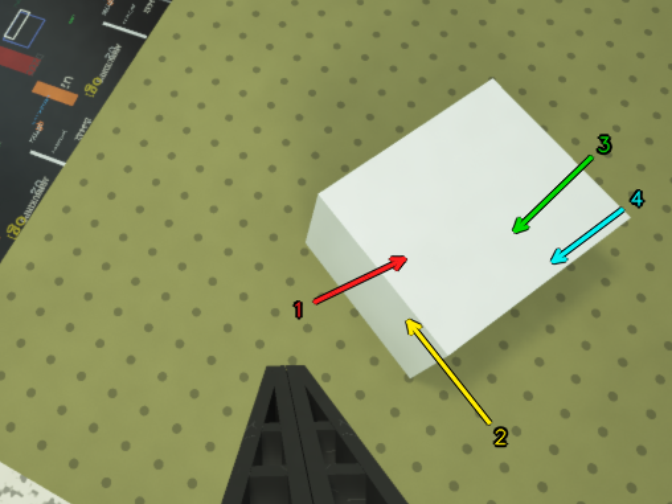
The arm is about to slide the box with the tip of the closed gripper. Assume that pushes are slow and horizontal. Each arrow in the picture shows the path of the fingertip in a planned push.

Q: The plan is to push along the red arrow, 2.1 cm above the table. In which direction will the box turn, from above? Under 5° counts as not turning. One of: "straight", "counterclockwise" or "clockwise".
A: straight
